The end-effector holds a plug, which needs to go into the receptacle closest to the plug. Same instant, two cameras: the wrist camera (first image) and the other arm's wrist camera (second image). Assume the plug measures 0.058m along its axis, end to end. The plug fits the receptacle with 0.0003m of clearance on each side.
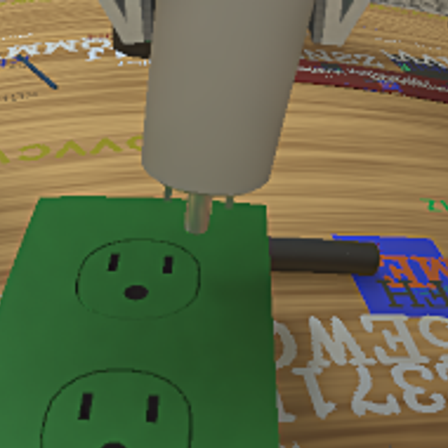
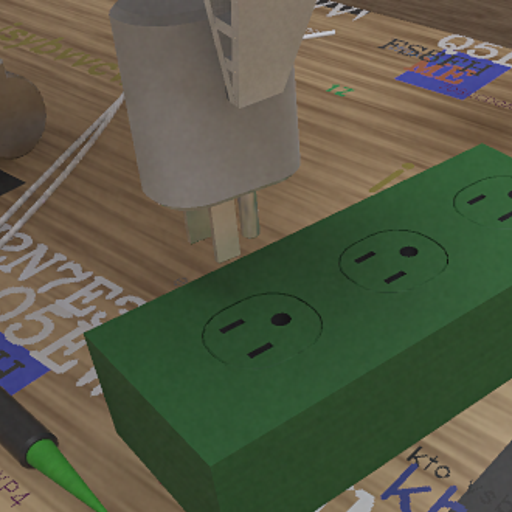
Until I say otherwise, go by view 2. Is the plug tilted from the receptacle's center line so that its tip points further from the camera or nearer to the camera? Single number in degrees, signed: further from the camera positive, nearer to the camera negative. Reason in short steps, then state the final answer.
If it were straight, the plug would be seen about 57° from end-on
It's seen about 62° from end-on
Its rear end leans 62 - 57 = 5° further from the camera, so its tip points nearer to the camera
Final answer: -5

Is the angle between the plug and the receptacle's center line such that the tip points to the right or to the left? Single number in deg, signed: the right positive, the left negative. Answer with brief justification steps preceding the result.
Tip at [231, 242]
50 mm back along its center line: [205, 35]
If it were straight, that would be at [199, 43]
The difference has a component of 7.3 px to the right
At about 4.77 px/mm, that's 7.3 / 4.77 = 1.5 mm
Its rear end leans asin(1.5 / 50) = 2° that way, so its tip points to the left
Final answer: -2

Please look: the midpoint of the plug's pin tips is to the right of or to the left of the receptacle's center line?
left

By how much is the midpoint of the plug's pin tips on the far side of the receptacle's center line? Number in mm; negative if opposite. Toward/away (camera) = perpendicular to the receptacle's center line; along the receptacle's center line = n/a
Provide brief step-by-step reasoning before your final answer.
View 2: tip at [231, 242], receptacle at [262, 329]
View 1: tip at [196, 211], receptacle at [138, 276]
Let g be the gap along the axis, d the offset away from view 2's camera, and s the offset to the right in view 2
s ≈ -4.4 mm
In view 2 it looks 22.5 mm out along the axis: 0.77 g + 0.64 d + 0.01 s = 22.5
In view 1 it looks 13.6 mm out along the axis: 0.79 g - 0.36 d - 0.5 s = 13.6
Solving: g = 19.7 mm, d = 11.5 mm
Final answer: 11.5
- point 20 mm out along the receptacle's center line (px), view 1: [138, 203]
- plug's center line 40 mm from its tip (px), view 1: [225, 37]
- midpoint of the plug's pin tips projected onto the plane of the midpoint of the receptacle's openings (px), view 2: [241, 304]
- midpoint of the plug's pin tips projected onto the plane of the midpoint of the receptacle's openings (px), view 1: [191, 283]
